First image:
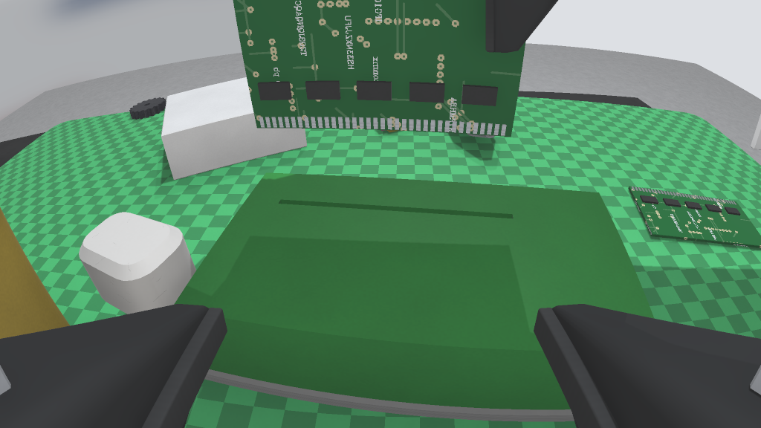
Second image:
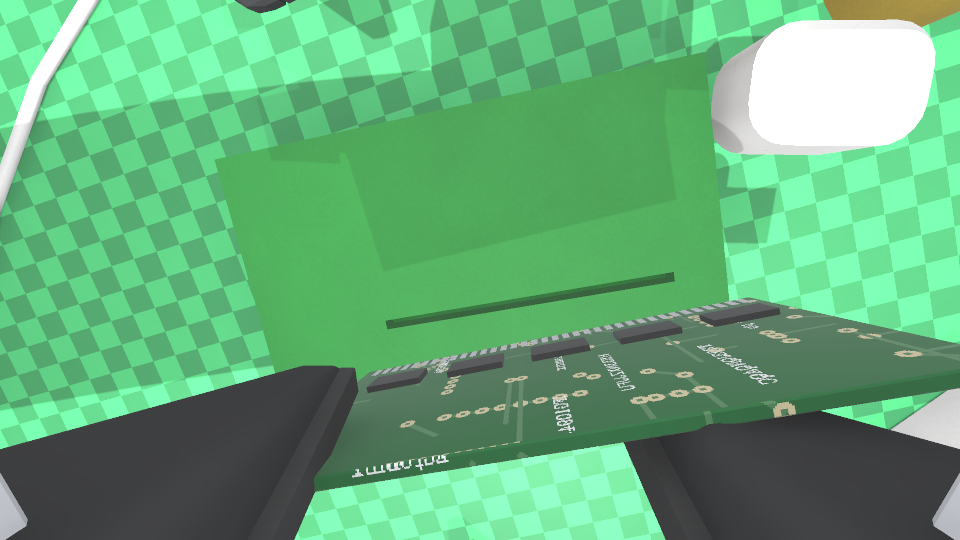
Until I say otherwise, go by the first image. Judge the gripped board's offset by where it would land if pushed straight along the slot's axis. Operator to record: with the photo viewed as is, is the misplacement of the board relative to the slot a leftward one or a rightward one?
Leftward

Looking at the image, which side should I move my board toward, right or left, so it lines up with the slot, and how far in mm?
Right, 3 mm

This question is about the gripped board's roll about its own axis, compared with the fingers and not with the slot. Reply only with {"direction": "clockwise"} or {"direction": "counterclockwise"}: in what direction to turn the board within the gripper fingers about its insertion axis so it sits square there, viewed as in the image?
{"direction": "clockwise"}

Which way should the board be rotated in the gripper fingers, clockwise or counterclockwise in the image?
Clockwise

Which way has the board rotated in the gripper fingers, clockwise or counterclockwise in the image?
Counterclockwise

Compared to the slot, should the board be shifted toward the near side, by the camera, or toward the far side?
Toward the near side, 2 mm.

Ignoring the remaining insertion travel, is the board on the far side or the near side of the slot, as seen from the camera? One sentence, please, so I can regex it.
It is on the far side.

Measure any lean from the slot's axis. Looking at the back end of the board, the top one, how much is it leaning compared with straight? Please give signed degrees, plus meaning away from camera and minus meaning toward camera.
-7°

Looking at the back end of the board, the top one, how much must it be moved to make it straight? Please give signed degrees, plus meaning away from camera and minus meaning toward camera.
+7°

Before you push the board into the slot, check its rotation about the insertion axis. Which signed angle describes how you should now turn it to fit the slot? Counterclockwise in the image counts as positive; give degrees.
-3°

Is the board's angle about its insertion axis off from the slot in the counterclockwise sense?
Yes.

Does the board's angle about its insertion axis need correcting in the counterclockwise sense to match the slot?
No.
